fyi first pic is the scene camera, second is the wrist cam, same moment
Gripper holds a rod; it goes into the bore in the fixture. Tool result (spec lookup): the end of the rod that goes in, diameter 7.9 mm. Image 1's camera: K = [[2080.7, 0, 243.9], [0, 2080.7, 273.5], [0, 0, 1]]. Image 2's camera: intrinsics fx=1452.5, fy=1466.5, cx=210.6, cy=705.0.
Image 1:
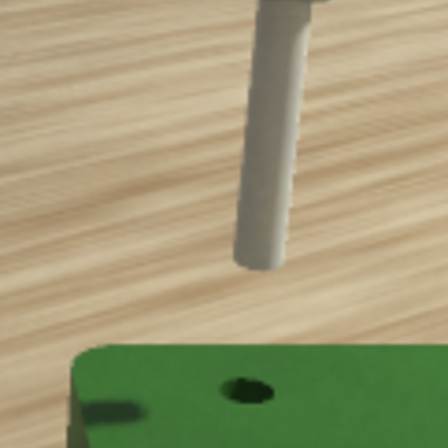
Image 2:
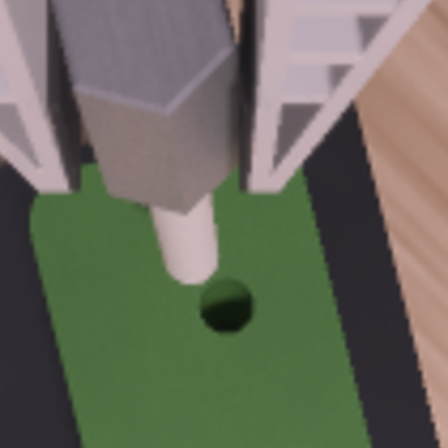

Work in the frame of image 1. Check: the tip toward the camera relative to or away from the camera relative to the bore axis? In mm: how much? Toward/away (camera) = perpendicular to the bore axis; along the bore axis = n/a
toward, 5.4 mm

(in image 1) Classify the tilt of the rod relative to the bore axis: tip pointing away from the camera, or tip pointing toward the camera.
away

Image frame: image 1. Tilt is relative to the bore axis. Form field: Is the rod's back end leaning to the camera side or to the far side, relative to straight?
The back end leans 3° to the camera side.

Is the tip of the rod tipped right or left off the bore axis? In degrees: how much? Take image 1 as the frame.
0°
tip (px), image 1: x=258, y=259
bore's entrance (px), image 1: x=246, y=391
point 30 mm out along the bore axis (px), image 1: x=263, y=218
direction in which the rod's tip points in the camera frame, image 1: [-0.09, 0.89, 0.44]
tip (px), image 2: x=191, y=256
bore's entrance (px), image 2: x=226, y=306
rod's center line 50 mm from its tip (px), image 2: x=163, y=118
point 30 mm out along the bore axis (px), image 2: x=229, y=247
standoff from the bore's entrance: 25.3 mm
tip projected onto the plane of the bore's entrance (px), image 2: x=193, y=305
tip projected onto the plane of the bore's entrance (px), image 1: x=243, y=406
